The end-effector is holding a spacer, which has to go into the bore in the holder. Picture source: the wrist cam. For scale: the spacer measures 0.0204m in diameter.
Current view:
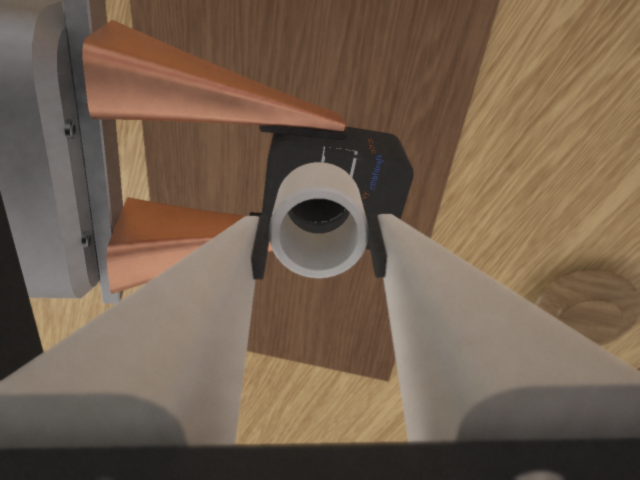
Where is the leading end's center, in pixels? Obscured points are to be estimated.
(318, 203)
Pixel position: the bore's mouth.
(318, 195)
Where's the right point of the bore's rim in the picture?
(350, 195)
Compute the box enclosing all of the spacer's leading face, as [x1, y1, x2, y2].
[276, 162, 360, 241]
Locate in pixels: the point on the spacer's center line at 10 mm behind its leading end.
(318, 219)
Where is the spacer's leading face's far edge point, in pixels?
(319, 241)
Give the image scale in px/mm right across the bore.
3.2
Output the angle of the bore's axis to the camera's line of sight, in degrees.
28 degrees
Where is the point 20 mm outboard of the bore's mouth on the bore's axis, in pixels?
(318, 229)
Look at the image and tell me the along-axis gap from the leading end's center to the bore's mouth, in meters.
0.0290 m
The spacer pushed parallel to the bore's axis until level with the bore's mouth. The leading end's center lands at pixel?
(317, 156)
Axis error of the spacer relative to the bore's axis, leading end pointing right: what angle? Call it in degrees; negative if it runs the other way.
0
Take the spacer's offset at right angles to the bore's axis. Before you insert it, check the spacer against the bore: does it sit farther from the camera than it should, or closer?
Closer
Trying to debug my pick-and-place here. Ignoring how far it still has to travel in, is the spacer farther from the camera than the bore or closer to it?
Closer
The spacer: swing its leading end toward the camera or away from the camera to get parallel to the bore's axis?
Toward
